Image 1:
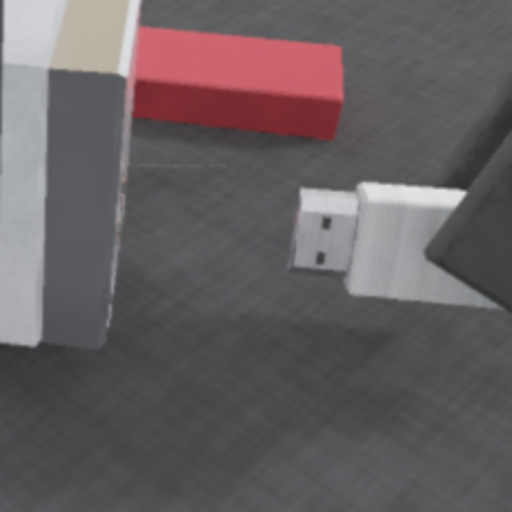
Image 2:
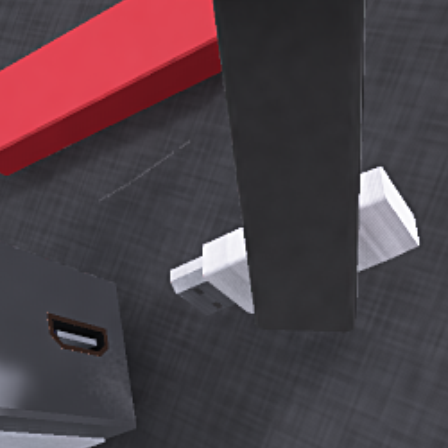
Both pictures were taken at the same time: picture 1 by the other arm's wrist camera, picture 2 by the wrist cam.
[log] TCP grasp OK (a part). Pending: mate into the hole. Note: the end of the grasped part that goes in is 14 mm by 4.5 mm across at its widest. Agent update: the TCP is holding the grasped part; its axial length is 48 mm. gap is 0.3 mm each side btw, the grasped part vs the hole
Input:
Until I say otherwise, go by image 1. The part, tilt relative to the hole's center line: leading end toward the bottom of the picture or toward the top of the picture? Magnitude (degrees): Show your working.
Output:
Leading end at (294, 233)
10 mm back along its center line: (358, 238)
If it were straight, that would be at (358, 239)
The difference has a component of 0.4 px toward the top of the picture
At about 6.18 px/mm, that's 0.4 / 6.18 = 0.1 mm
Its tail end leans asin(0.1 / 10) = 1° that way, so its leading end points toward the bottom of the picture
=> 1° down

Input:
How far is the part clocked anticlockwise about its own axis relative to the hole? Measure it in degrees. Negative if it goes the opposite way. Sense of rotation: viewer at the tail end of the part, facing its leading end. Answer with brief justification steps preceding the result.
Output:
Across its leading end, its midline runs from (288, 271) to (300, 193)
Matched to the hole, that would run from (288, 266) to (301, 198)
So it's rolled about 15° clockwise
=> -15

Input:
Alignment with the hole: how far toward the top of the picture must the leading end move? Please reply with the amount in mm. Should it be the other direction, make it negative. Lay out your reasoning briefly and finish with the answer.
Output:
Leading end at (294, 233), hole at (121, 202)
Gap along the axis ≈ 28.4 mm
Pushed straight in, it lands at (120, 216)
Its miss has a component of 13.6 px toward the bottom of the picture
Scale that way ≈ 5.99 px/mm
Offset = 13.6 / 5.99 = 2.3 mm
=> +2.3

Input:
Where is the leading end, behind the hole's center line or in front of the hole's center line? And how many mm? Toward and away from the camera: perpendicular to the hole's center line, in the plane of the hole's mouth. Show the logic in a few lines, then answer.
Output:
Image 1: leading end at (294, 233), hole at (121, 202)
Image 2: leading end at (191, 296), hole at (80, 336)
Let g be the gap along the axis, d the offset away from image 1's camera, and s the offset downward in image 1
s ≈ 2.3 mm
In image 1 it looks 28.4 mm out along the axis: 1.0 g + 0.03 d = 28.4
In image 2 it looks 23.4 mm out along the axis: 0.77 g + 0.58 d + 0.28 s = 23.4
Solving: g = 28.4 mm, d = 1.6 mm
=> 1.6 mm behind
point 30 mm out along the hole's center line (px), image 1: (308, 220)
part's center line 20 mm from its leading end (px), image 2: (272, 261)
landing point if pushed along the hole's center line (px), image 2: (89, 339)
